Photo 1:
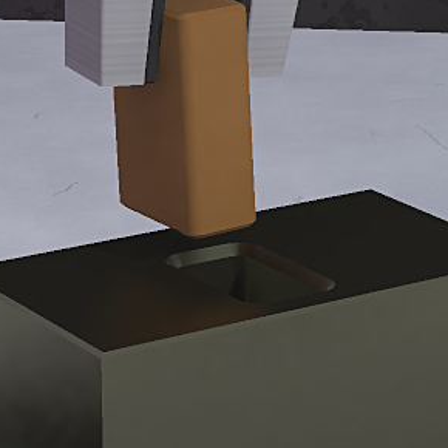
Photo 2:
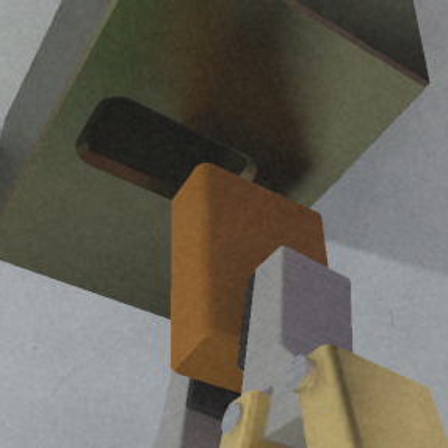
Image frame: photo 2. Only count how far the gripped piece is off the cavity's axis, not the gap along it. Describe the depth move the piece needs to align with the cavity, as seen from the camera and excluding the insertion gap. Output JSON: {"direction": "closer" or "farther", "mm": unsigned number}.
{"direction": "closer", "mm": 4.8}
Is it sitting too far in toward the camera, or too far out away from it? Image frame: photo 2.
Too far out away from it
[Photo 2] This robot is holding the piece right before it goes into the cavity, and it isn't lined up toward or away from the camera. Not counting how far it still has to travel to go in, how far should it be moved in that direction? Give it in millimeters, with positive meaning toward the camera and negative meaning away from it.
+4.8 mm
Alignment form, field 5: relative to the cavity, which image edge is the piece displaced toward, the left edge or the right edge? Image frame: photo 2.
Right edge
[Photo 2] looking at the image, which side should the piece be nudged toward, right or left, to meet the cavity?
left
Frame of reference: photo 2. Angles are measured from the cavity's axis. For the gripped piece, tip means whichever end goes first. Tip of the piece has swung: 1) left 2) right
1
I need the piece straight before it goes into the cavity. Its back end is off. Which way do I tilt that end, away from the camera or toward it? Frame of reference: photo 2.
Away from the camera.
